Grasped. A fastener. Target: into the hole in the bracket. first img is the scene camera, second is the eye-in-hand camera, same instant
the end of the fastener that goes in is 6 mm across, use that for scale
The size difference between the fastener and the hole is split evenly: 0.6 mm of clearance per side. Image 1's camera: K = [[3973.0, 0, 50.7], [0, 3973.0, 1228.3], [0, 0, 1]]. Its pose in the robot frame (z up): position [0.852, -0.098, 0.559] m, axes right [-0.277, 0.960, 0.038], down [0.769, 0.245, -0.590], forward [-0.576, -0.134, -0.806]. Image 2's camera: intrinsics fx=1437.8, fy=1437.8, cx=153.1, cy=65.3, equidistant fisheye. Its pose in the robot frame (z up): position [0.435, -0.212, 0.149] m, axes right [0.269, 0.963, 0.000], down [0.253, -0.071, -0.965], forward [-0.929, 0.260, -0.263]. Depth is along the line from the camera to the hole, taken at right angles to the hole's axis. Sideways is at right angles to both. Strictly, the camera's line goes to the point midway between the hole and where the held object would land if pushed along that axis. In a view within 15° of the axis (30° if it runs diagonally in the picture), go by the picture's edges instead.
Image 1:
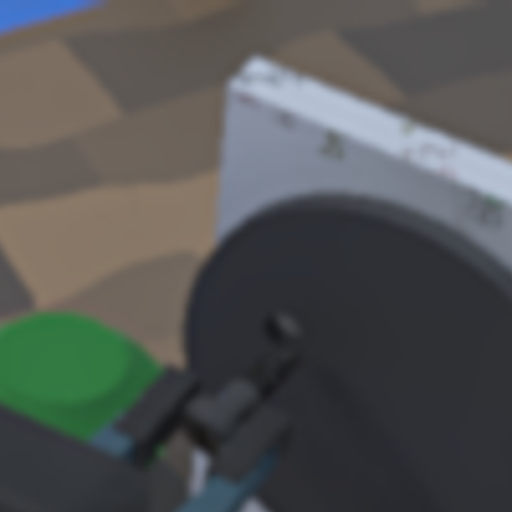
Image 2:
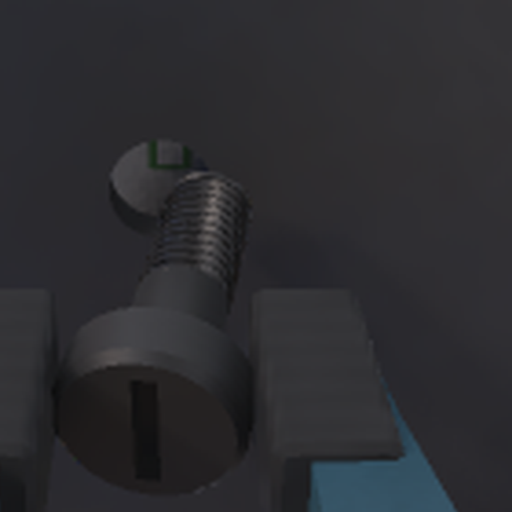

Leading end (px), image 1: (289, 352)
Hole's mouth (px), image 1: (283, 333)
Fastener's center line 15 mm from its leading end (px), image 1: (229, 411)
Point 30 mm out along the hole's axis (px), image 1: (191, 436)
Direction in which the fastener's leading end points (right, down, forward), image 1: [0.67, -0.71, 0.23]
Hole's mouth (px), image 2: (160, 189)
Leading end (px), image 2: (210, 205)
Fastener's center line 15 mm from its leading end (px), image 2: (168, 352)
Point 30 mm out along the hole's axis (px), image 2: (163, 396)
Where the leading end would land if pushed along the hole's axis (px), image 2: (208, 187)
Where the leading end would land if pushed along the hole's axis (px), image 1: (300, 340)
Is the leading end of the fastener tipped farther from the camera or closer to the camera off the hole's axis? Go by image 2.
Closer
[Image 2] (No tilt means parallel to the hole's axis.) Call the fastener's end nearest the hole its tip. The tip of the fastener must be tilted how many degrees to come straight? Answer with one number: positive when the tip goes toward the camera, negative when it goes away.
-15°
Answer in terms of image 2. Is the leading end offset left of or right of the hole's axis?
Right
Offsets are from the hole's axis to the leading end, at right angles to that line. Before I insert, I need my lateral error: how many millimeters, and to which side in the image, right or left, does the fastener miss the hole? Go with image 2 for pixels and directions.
3 mm, right
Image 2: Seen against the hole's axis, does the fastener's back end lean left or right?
Left
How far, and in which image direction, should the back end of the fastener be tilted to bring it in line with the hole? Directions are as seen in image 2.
12° to the right
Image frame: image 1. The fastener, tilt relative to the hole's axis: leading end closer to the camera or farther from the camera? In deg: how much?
19 deg closer
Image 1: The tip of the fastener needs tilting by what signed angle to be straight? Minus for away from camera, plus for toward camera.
-19°
